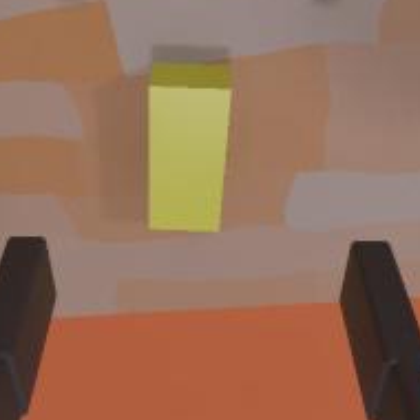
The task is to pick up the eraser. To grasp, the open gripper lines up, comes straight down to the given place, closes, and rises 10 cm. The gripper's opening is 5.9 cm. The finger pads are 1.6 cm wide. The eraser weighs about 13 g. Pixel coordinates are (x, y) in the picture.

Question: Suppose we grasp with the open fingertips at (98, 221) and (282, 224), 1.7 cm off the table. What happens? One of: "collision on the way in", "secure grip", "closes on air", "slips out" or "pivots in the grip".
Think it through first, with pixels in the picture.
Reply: Way in: clear.
Between the pads: nothing. They close 0.4 cm short of it.
Answer: closes on air
